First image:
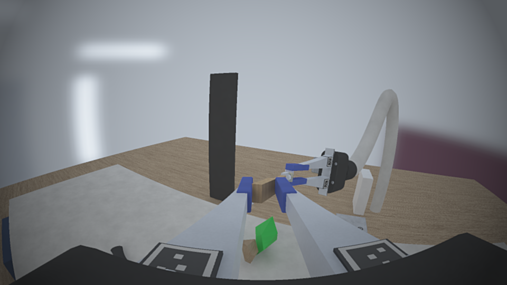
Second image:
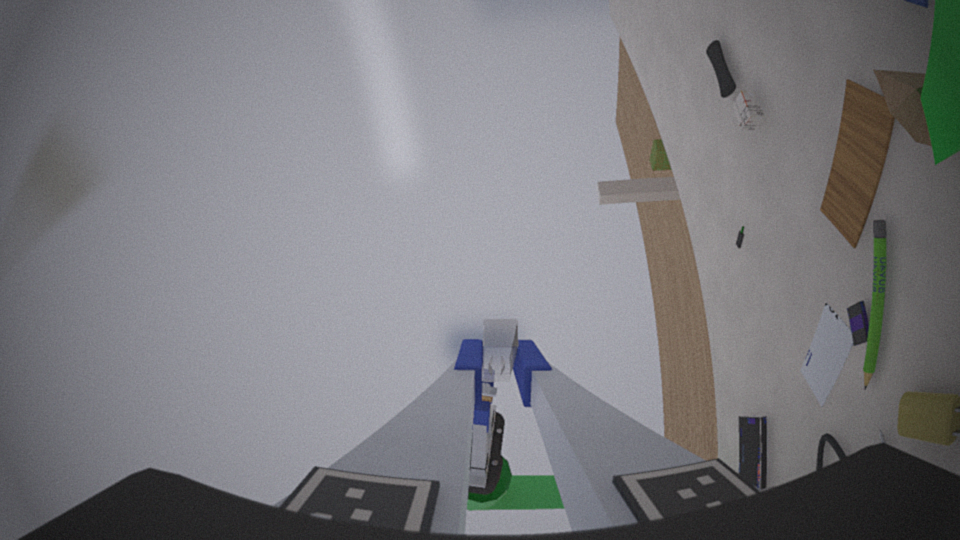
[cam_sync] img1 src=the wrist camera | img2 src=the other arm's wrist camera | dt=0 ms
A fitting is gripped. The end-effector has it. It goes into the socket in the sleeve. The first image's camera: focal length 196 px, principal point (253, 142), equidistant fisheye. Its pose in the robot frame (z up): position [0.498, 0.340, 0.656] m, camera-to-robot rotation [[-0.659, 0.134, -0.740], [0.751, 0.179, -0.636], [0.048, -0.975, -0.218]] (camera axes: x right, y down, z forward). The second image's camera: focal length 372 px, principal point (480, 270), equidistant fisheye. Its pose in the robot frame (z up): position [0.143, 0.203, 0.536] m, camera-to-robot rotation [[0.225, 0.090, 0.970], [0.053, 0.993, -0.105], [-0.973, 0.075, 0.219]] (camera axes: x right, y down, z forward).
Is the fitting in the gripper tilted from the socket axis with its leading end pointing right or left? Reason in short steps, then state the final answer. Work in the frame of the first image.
Leading end at (288, 177)
50 mm back along its center line: (275, 184)
If it were straight, that would be at (287, 186)
The difference has a component of 12.3 px left
At about 1.21 px/mm, that's 12.3 / 1.21 = 10.2 mm
Its back end leans asin(10.2 / 50) = 12° that way, so its leading end points right
Answer: right

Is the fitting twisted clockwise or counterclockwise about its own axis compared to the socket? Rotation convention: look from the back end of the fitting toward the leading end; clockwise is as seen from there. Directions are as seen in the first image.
counterclockwise

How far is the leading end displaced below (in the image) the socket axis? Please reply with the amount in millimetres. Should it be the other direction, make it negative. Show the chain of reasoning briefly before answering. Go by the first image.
Leading end at (288, 177), socket at (288, 176)
Gap along the axis ≈ 29.2 mm
Pushed straight in, it lands at (289, 173)
Its miss has a component of 3.5 px up in the image
Scale that way ≈ 0.81 px/mm
Offset = 3.5 / 0.81 = 4.3 mm
Answer: -4.3

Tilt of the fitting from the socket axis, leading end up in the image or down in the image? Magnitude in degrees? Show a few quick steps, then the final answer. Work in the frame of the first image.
Leading end at (288, 177)
50 mm back along its center line: (275, 184)
If it were straight, that would be at (287, 186)
The difference has a component of 2.1 px up in the image
At about 1.18 px/mm, that's 2.1 / 1.18 = 1.8 mm
Its back end leans asin(1.8 / 50) = 2° that way, so its leading end points down in the image
Answer: 2° down
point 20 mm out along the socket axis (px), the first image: (288, 179)
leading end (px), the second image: (485, 388)
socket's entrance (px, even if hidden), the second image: (496, 370)
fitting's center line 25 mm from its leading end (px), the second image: (484, 391)
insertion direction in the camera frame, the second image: [0.00, -0.57, -0.82]
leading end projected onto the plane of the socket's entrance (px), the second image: (486, 370)
